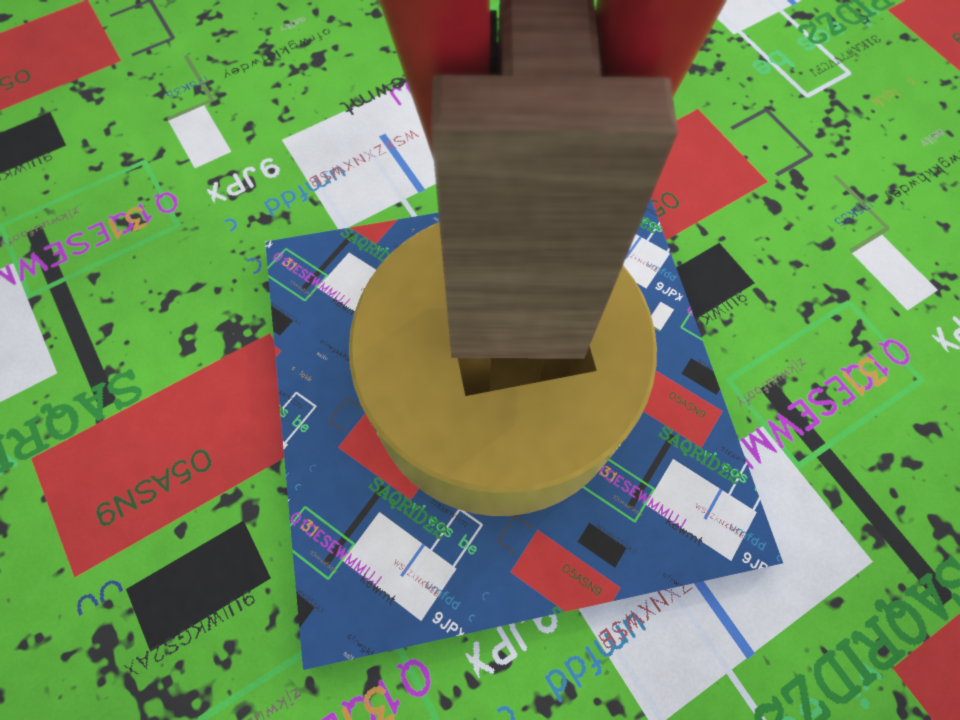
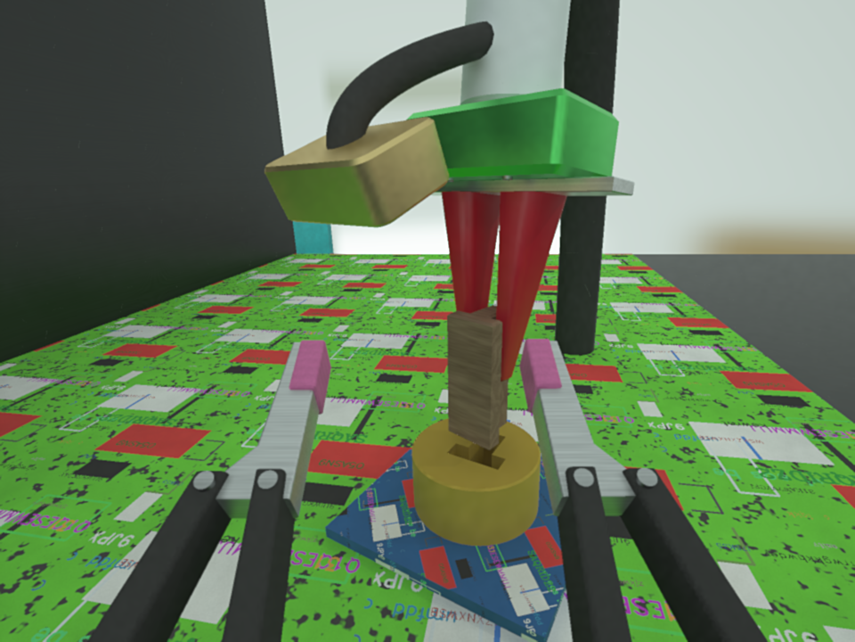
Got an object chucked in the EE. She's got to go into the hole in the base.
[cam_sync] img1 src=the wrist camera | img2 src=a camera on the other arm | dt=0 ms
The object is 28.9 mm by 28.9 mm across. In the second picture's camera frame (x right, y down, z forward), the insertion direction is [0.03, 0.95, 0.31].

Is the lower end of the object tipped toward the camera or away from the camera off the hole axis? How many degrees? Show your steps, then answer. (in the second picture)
Lower end at (483, 430)
50 mm back along its center line: (485, 350)
If it were straight, that would be at (484, 350)
The difference has a component of 0.0 px toward the camera
At about 0.7 px/mm, that's 0.0 / 0.7 = 0.0 mm
Its upper end leans asin(0.0 / 50) = 0° that way
Answer: 0°

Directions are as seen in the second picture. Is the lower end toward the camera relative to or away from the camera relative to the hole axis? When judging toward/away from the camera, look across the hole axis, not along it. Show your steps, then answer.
The second picture: lower end at (483, 430), hole at (483, 446)
The first picture: lower end at (516, 301), hole at (516, 323)
Let g be the gap along the axis, d the offset away from the second picture's camera, and s the offset to the right in the second picture
s ≈ 0.0 mm
In the second picture it looks 8.7 mm out along the axis: 0.83 g + 0.56 d = 8.7
In the first picture it looks -0.7 mm across the axis (right is positive): -0.69 d + 0.72 s = -0.7
Solving: g = 9.8 mm, d = 1.0 mm
Answer: away

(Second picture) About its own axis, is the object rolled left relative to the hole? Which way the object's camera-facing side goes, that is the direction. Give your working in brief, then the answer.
Across its lower end, its midline runs from (465, 422) to (503, 439)
Matched to the hole, that would run from (463, 424) to (505, 437)
So it's rolled about 12° left
Answer: yes
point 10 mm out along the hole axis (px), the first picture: (519, 304)
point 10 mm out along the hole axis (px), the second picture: (483, 431)
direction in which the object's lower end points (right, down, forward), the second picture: [0.02, 0.95, 0.31]
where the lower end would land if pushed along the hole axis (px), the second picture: (483, 445)
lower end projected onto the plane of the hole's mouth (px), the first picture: (514, 320)
